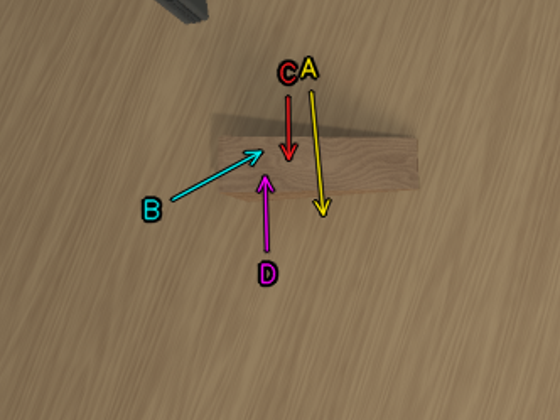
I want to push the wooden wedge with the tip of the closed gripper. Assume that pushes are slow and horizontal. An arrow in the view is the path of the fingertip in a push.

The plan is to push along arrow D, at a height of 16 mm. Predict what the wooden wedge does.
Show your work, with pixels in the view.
The push goes from (267, 250) to (265, 177).
In the view, it goes mostly up.
The center of mass is at (300, 168).
The push's line passes left of the center of mass.
Pushing up, left of the center of mass, turns it clockwise.
Answer: It slides, and turns clockwise by about 20° (seen from above).
